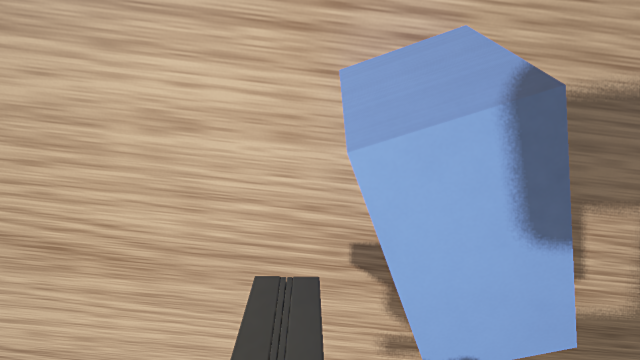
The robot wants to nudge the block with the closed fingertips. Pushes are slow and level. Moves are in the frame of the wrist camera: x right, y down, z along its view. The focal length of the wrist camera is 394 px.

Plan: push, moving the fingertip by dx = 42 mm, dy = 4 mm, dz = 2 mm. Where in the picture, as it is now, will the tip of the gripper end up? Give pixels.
[443, 303]

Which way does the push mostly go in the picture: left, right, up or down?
right

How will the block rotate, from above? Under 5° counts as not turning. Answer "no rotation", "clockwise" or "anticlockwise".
anticlockwise

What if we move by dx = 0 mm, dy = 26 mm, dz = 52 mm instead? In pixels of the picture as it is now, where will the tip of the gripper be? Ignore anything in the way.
[298, 318]

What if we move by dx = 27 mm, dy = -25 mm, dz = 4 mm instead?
[387, 195]
